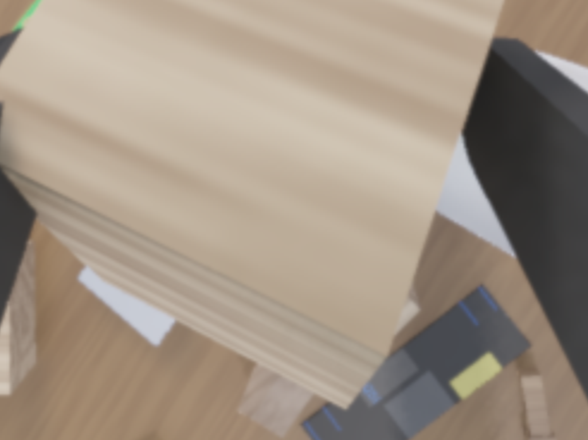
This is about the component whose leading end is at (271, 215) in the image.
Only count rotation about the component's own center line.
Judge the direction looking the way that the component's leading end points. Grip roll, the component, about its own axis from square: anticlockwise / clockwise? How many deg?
25° clockwise
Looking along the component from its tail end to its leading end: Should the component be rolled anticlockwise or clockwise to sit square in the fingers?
anticlockwise
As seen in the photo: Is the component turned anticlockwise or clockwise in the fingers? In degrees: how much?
25° clockwise
